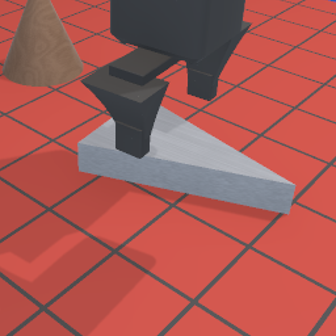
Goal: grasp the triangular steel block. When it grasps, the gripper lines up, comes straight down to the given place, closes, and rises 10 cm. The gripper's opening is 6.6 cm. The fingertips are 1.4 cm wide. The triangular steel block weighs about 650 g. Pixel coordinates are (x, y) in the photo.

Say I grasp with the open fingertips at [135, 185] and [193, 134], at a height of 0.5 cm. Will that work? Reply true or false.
true
